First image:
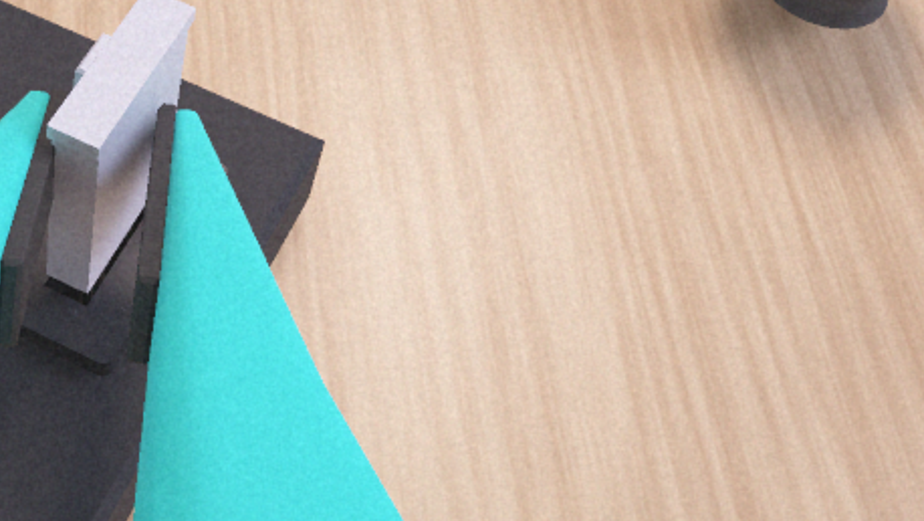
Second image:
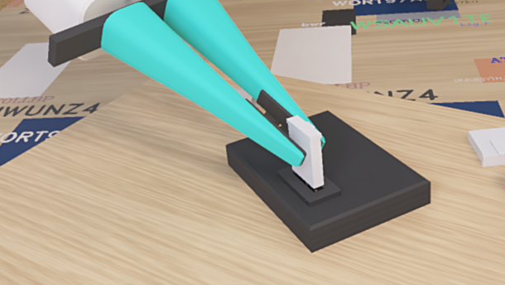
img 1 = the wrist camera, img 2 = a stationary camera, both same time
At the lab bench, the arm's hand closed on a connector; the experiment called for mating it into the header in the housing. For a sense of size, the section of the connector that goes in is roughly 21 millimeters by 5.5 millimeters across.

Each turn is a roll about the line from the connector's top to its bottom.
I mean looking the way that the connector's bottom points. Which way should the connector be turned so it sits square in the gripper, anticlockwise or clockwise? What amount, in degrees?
21° anticlockwise
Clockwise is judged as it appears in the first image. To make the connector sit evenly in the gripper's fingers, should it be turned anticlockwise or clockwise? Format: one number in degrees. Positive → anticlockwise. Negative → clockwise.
21
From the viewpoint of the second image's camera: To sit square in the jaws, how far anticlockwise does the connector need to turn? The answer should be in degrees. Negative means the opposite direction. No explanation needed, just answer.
21
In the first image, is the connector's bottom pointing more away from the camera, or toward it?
away
